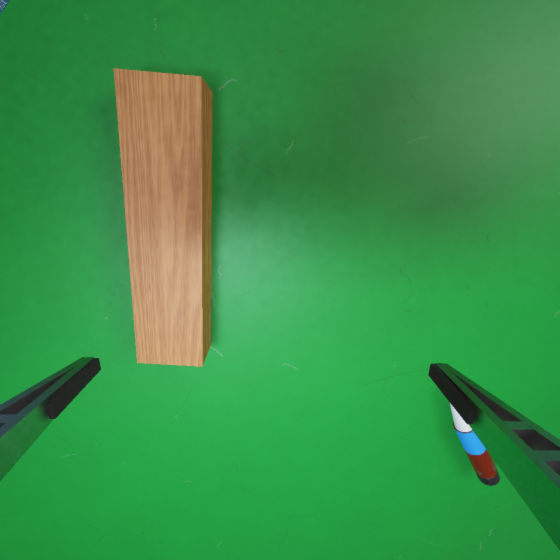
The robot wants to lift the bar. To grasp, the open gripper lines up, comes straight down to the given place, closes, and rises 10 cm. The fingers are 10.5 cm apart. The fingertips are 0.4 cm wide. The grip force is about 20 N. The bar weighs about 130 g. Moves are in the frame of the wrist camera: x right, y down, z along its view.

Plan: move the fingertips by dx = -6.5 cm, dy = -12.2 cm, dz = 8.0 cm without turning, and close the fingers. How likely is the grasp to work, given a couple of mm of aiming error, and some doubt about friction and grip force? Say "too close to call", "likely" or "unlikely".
likely

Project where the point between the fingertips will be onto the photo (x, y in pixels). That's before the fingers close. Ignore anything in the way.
[162, 117]

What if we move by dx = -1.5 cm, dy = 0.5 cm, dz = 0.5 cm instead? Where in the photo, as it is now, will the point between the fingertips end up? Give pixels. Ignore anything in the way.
[223, 377]

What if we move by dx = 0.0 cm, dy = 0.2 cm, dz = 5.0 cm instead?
[271, 341]

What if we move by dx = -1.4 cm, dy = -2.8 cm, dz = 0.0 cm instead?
[223, 277]

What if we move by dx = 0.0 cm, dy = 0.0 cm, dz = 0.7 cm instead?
[267, 360]

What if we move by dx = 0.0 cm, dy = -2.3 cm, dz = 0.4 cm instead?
[267, 293]

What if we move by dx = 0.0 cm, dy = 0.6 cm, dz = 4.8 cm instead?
[270, 350]

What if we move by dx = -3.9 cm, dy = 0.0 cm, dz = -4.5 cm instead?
[26, 441]
